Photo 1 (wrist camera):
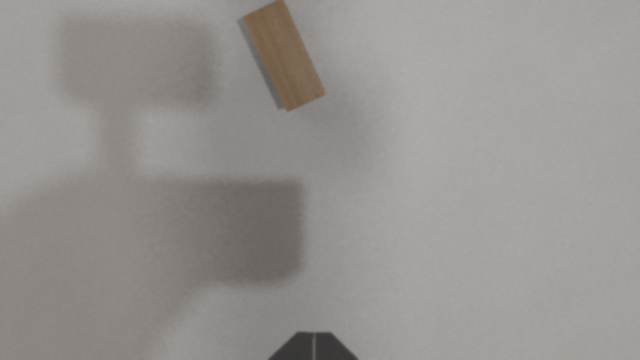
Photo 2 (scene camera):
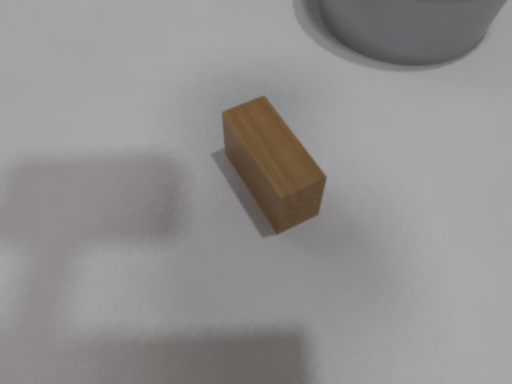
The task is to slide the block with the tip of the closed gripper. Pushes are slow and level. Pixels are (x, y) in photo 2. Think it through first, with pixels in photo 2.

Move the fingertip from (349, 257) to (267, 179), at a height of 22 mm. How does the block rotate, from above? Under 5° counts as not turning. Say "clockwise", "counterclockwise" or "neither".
Center of mass: (270, 164)
Looking along the push, its line passes 10 mm left of the center of mass.
Pushing on the left turns it clockwise.
Answer: clockwise
